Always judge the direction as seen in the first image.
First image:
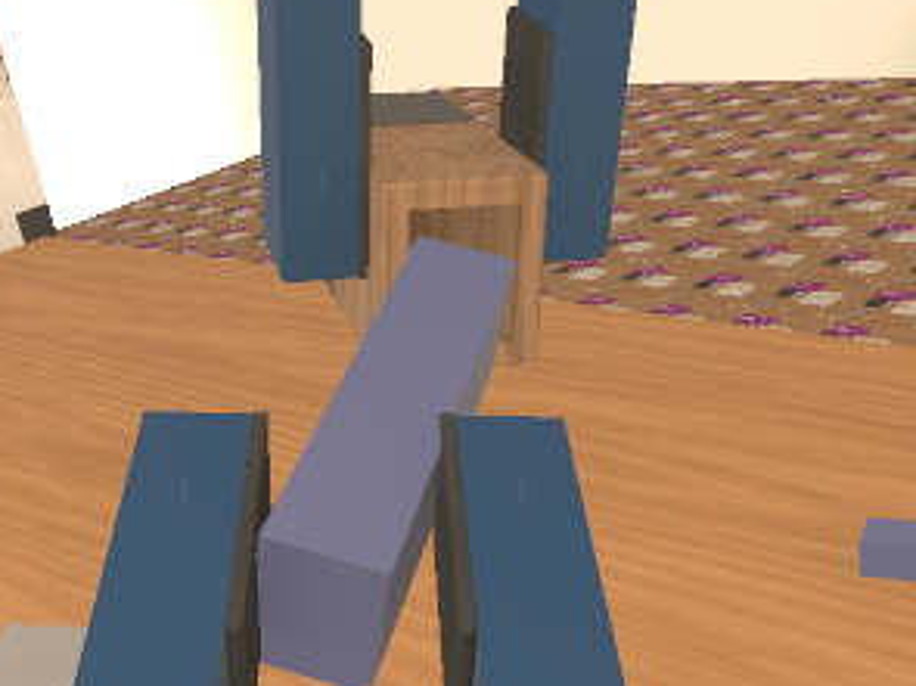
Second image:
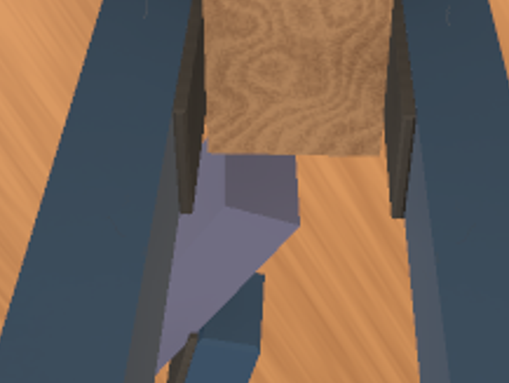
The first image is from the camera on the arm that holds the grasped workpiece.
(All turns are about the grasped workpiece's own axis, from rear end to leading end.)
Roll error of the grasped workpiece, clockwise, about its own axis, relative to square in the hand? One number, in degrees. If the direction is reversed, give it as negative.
6
